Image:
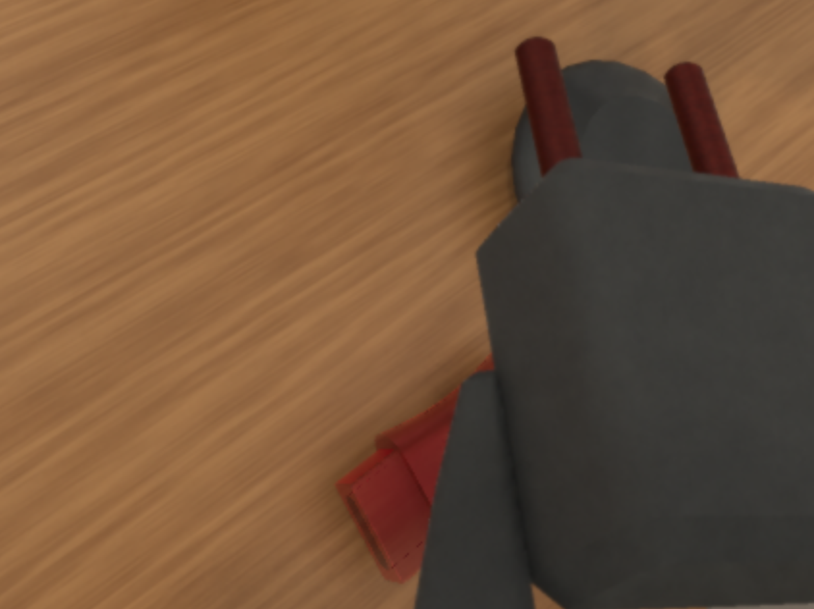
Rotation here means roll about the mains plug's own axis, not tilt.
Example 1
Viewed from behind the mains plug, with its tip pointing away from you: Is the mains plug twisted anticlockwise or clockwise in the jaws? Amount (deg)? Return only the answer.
clockwise, 27°

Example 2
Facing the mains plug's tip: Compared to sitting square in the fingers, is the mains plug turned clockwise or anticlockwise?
anticlockwise

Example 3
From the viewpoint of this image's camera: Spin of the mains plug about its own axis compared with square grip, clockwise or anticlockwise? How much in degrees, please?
clockwise, 27°
